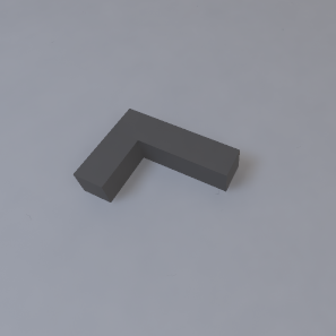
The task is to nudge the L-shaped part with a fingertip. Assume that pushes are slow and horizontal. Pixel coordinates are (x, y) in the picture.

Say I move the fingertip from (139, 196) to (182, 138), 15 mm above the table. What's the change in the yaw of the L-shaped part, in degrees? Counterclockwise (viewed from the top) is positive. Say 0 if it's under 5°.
30
